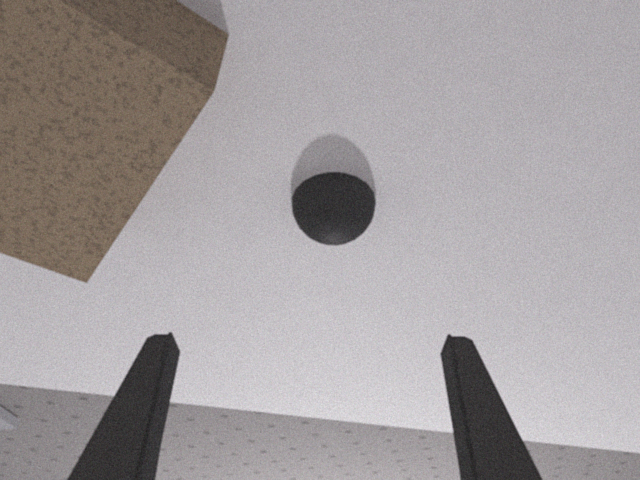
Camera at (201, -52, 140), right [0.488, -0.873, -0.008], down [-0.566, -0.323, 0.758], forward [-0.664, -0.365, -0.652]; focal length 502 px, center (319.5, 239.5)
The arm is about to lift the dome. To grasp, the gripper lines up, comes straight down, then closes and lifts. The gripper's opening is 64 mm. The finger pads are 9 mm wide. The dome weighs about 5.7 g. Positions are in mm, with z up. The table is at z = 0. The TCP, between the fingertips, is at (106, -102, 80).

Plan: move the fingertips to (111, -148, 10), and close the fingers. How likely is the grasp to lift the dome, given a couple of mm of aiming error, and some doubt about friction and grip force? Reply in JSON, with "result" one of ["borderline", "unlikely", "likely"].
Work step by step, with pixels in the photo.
Open fingertips: (343, 193) and (523, 194)
Their height above the table: 10 mm
Way in: a finger hits the dome at (340, 205).
Answer: {"result": "unlikely"}
